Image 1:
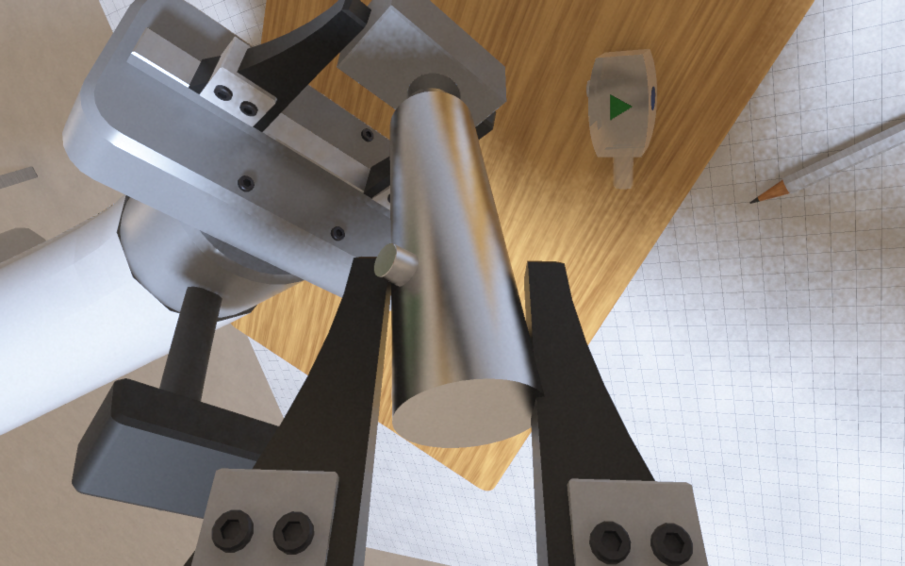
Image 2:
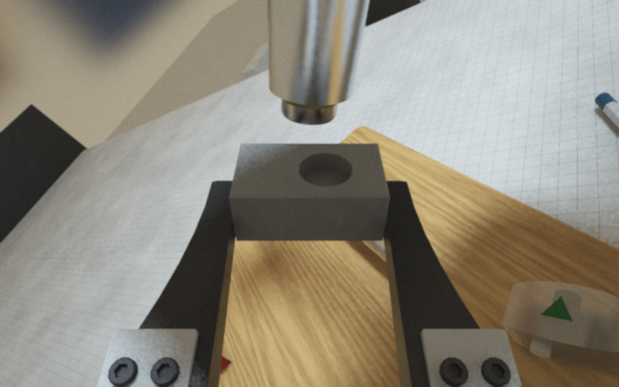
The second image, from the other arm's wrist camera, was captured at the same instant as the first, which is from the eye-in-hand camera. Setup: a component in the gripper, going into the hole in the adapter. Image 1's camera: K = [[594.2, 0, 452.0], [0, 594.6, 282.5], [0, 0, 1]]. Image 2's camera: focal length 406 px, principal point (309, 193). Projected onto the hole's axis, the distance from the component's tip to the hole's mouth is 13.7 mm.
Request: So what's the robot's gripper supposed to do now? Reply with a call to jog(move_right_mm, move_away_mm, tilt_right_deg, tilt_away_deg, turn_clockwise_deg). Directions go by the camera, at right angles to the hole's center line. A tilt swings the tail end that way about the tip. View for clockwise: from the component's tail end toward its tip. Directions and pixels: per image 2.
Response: jog(4.5, -4.2, -4, -6, 0)
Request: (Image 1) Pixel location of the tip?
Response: (429, 111)
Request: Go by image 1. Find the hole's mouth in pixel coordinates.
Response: (433, 96)
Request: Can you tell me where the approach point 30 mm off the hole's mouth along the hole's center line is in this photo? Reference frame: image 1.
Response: (428, 177)
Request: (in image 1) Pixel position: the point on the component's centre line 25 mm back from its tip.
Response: (439, 182)
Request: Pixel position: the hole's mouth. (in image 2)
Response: (325, 168)
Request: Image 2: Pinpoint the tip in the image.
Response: (308, 113)
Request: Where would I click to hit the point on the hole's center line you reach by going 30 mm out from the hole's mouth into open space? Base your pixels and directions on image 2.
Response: (329, 56)
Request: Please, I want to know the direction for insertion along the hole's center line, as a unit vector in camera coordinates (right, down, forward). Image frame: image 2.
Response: [0.00, 0.75, 0.66]
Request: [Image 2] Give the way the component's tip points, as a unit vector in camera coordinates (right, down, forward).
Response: [-0.08, 0.81, 0.58]
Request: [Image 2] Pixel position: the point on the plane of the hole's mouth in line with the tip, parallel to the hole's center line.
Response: (308, 158)
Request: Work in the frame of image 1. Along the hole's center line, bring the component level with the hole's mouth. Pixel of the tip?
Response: (432, 76)
